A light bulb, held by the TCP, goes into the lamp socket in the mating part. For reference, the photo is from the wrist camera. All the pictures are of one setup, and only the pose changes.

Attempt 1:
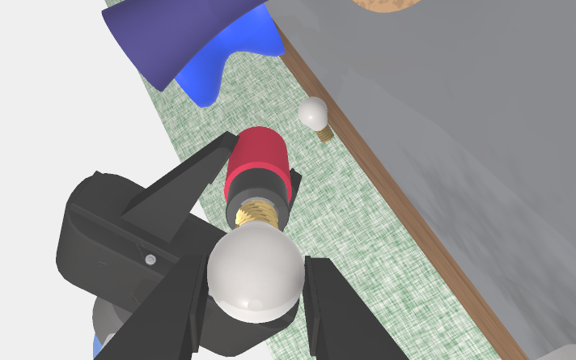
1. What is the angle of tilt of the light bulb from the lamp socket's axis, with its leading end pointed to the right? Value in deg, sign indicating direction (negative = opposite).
0.0

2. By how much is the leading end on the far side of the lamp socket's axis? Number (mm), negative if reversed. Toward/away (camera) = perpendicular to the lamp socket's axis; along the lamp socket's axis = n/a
-5.3
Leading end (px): (257, 217)
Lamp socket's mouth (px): (257, 215)

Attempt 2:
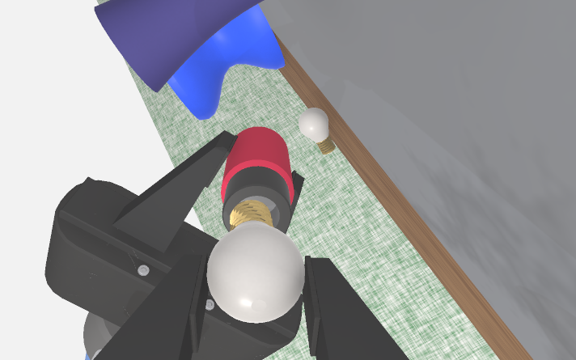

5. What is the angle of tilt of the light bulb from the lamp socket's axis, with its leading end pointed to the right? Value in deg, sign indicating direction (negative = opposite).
-4.0

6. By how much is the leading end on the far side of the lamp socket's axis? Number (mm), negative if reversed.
0.1
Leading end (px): (250, 217)
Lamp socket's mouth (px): (256, 216)

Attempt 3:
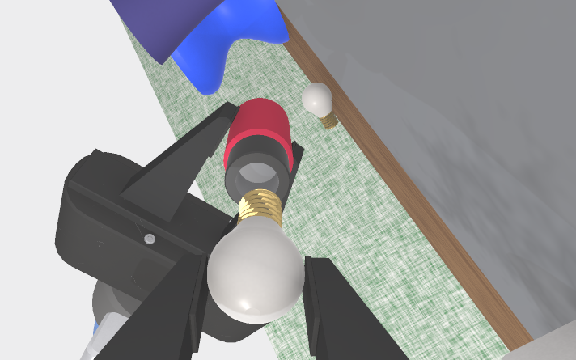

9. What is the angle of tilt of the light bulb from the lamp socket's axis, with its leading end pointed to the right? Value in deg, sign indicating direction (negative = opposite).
1.5

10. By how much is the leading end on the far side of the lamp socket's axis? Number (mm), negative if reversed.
0.9
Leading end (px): (260, 205)
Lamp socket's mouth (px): (257, 182)

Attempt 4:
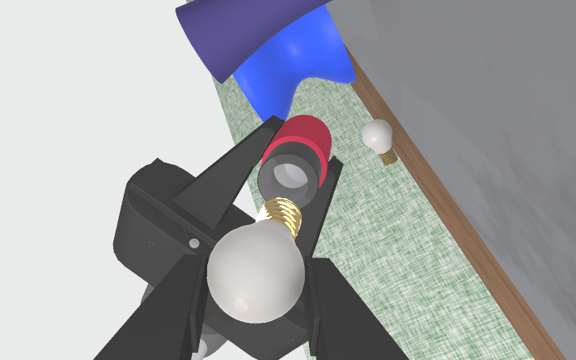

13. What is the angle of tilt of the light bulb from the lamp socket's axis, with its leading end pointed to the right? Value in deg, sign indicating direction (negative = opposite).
2.2

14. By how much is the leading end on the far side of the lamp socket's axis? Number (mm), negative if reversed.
1.3
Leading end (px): (281, 215)
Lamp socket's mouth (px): (287, 183)

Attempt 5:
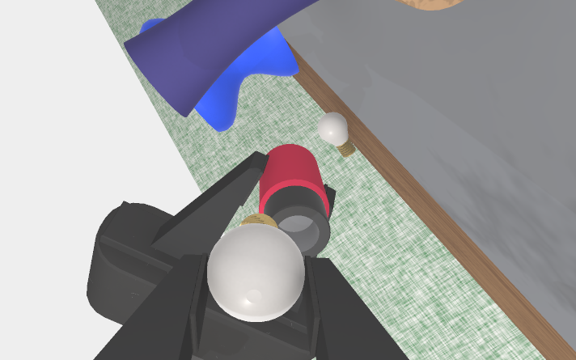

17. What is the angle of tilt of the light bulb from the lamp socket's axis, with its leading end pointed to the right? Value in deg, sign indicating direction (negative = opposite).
0.3

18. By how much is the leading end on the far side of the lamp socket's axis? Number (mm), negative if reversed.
-3.6
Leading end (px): (258, 232)
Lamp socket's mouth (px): (297, 234)

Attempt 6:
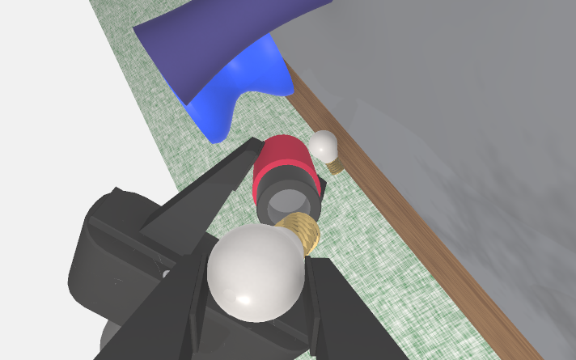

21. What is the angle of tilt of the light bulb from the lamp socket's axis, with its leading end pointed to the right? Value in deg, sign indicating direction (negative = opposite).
27.7

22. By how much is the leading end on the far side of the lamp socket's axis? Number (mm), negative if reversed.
1.5
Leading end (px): (301, 231)
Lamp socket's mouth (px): (288, 209)

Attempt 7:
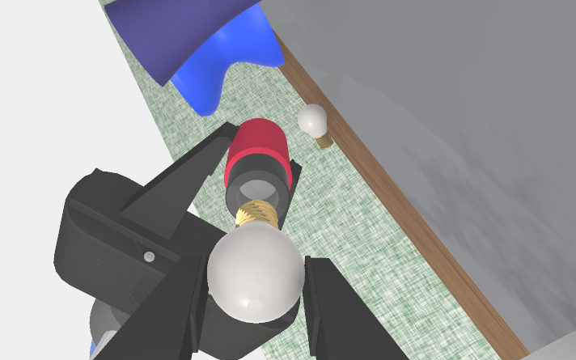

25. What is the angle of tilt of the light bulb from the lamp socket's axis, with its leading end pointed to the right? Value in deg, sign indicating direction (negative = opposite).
0.0

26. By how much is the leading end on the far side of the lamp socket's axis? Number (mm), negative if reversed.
0.0
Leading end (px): (257, 217)
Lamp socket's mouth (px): (257, 199)

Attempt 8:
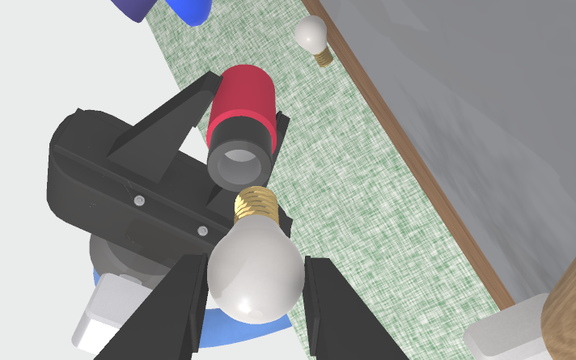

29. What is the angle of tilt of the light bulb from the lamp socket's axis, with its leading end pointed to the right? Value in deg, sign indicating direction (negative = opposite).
-0.4

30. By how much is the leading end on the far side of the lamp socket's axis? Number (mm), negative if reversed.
0.2
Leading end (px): (256, 201)
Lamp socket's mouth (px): (239, 167)
